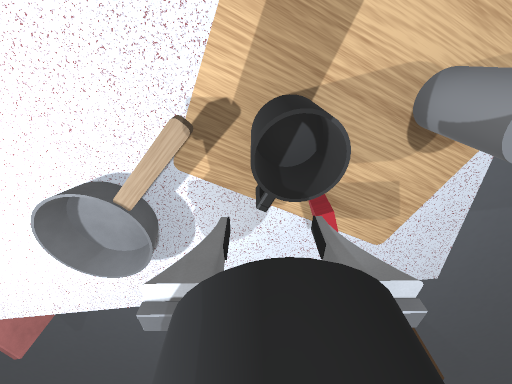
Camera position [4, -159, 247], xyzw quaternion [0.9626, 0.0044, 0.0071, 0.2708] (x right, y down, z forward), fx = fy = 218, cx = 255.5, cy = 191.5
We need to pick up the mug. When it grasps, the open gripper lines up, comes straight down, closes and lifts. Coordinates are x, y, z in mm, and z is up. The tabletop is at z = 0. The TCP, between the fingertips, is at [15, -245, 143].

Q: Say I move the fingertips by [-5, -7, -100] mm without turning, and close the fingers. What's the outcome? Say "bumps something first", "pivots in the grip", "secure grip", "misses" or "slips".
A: secure grip
